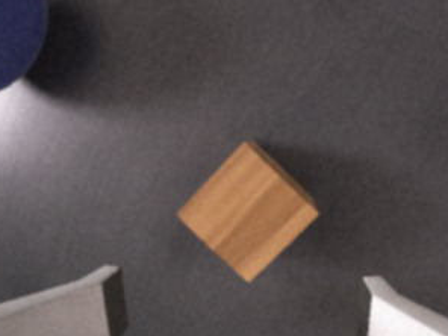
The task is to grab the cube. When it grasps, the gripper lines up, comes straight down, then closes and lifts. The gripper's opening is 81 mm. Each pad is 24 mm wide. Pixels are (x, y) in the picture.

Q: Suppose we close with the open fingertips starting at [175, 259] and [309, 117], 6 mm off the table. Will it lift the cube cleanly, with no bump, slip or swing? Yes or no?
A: Yes
